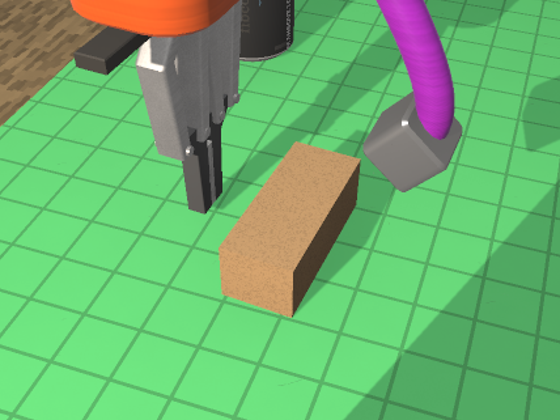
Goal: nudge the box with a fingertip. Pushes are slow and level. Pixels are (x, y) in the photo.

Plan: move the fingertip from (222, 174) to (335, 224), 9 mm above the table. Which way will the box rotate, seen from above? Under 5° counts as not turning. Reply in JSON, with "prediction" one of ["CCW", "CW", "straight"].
{"prediction": "CW"}

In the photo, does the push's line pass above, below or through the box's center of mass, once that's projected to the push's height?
Above it

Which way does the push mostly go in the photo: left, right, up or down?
right
